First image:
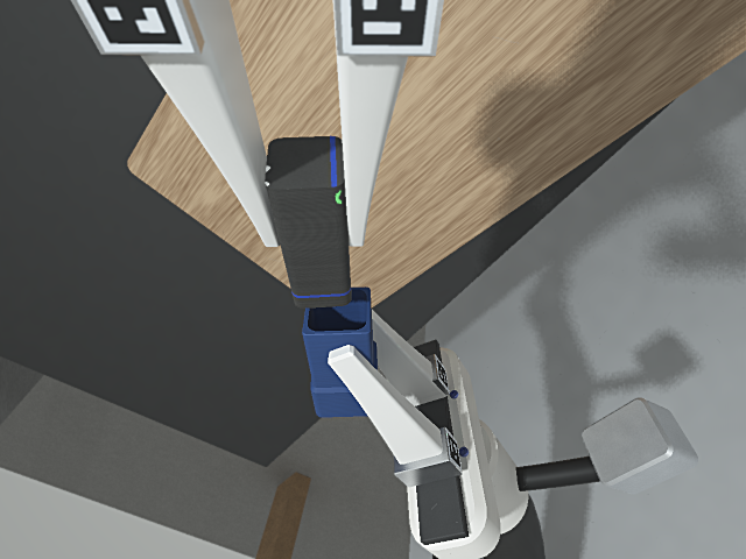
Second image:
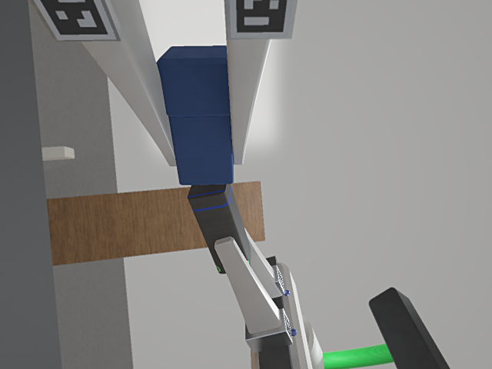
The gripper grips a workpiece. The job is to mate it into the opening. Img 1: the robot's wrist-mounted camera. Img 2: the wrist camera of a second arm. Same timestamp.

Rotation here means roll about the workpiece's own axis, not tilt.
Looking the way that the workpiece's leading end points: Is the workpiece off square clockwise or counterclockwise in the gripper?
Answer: counterclockwise
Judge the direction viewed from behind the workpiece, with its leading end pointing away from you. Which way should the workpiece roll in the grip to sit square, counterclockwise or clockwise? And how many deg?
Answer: 3 degrees clockwise
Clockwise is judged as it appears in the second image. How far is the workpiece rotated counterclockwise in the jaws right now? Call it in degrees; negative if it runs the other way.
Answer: -3
